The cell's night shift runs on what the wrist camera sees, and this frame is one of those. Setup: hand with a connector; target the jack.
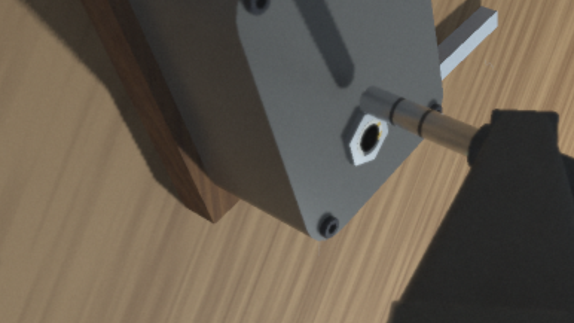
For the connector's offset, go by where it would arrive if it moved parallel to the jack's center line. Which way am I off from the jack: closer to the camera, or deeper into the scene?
Closer to the camera.
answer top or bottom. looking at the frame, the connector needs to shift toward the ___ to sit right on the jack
bottom
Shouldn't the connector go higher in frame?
No
